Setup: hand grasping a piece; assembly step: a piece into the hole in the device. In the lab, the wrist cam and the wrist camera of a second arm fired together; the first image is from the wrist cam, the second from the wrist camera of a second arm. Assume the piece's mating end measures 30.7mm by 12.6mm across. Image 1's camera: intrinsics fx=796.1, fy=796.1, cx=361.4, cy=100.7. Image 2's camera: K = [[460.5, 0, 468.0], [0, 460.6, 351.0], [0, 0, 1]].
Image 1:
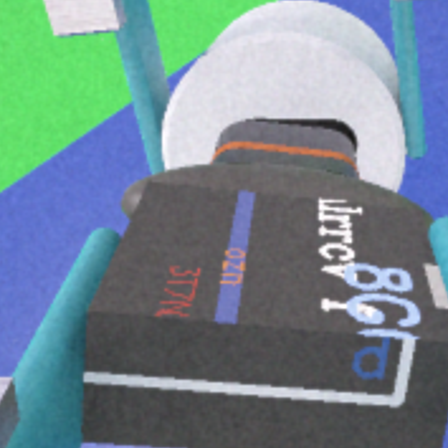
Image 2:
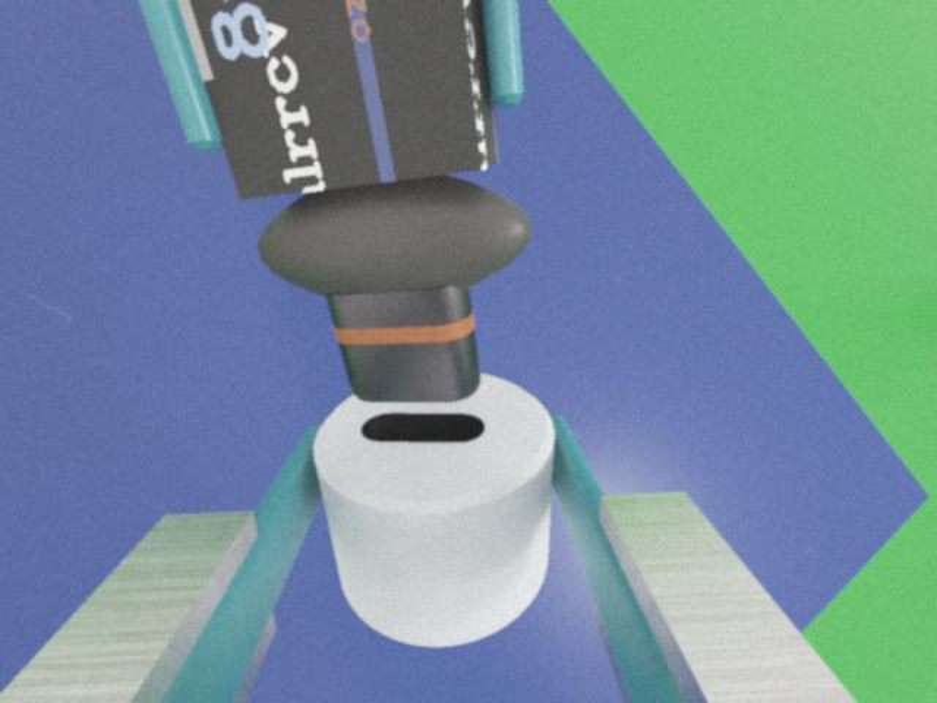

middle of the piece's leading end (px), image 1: x=286, y=150
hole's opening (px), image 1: x=293, y=143
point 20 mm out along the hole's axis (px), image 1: x=283, y=176
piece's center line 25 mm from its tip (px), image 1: x=283, y=196
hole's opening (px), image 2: x=422, y=427
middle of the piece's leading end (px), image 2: x=416, y=388
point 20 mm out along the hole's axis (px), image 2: x=416, y=353
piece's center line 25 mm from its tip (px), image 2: x=394, y=283
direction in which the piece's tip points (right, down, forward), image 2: [0.13, 0.90, 0.41]
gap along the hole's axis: 13 mm
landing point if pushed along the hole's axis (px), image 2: x=420, y=435
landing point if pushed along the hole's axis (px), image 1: x=293, y=130

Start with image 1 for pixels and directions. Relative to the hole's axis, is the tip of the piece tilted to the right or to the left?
left

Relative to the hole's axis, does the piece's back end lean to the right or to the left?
right

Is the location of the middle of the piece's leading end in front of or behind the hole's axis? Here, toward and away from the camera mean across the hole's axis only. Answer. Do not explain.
in front

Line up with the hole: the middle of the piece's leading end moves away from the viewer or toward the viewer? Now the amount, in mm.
3 mm away

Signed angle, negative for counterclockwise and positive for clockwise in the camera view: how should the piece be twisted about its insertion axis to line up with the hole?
-8°

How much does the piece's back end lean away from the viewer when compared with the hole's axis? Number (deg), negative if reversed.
-2

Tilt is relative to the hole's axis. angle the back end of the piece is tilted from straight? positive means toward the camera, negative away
+2°

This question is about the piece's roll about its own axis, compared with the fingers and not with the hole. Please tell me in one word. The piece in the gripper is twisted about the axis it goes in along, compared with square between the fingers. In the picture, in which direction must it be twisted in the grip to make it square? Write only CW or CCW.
CCW
